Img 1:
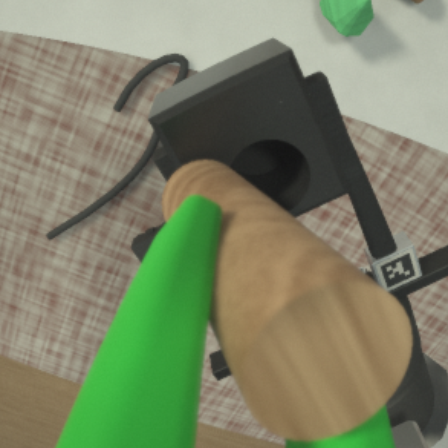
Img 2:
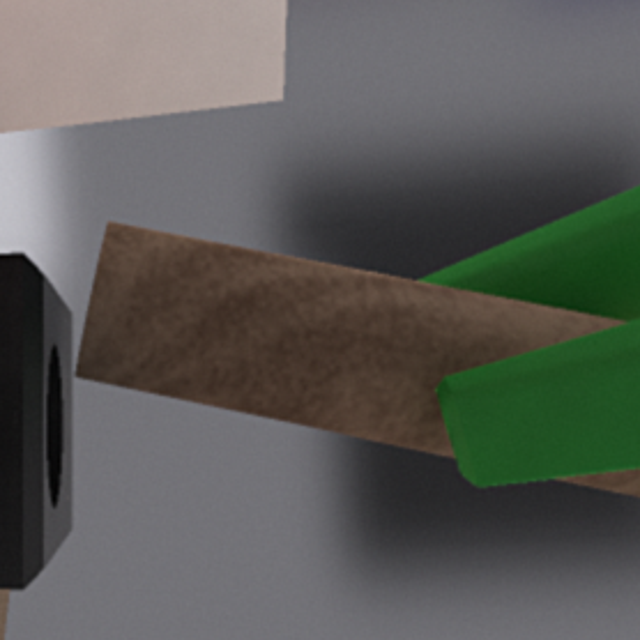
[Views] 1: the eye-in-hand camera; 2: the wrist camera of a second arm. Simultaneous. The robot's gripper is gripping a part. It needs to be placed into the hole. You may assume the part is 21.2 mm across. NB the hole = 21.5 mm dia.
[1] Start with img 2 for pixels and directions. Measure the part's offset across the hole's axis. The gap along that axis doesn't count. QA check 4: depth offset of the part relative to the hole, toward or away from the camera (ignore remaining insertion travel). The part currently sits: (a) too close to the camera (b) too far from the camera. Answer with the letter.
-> b

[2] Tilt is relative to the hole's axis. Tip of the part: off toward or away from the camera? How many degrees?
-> Toward, 3°

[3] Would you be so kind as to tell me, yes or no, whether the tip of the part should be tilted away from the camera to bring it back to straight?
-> Yes

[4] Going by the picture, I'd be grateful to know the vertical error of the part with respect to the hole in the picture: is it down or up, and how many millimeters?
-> Up, 16.6 mm

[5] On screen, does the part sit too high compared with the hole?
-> Yes

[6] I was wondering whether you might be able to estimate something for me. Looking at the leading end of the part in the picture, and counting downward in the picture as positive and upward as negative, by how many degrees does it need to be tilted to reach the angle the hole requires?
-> +12°

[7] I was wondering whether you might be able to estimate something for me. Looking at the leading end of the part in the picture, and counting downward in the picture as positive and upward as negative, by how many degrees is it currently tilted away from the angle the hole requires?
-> -12°
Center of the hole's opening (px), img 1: (269, 179)
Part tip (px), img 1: (203, 201)
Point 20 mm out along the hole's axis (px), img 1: (282, 211)
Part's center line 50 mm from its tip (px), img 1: (261, 276)
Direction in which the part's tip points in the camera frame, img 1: [-0.34, -0.41, 0.84]
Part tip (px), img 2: (91, 300)
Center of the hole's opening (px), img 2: (55, 426)
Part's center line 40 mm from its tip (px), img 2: (392, 361)
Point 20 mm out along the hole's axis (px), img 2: (212, 426)
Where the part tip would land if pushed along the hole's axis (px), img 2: (58, 300)
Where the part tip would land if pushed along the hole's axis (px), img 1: (203, 195)
